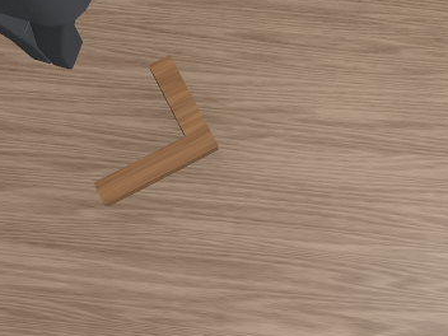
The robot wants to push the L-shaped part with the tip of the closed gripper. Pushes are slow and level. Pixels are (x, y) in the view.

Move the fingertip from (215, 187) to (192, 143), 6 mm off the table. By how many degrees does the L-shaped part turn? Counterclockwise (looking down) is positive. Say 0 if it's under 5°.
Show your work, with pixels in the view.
In the view, it goes mostly up.
The center of mass is at (166, 137).
The push's line passes right of the center of mass.
Pushing up, right of the center of mass, turns it counterclockwise.
Answer: 20
